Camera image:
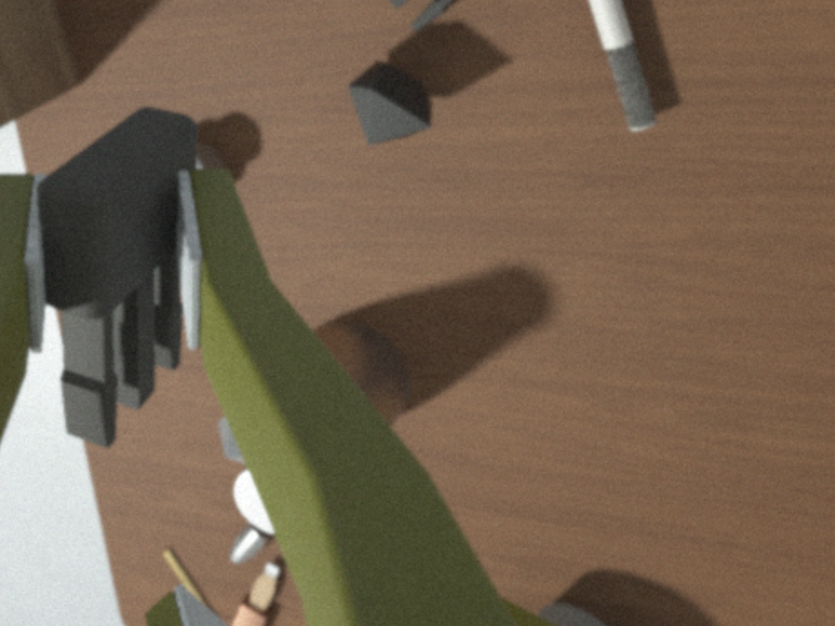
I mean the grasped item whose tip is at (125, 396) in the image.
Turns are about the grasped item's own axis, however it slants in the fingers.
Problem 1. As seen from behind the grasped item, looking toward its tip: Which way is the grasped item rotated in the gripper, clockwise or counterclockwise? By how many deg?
Clockwise, 30.6 degrees
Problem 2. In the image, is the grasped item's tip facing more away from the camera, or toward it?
Away
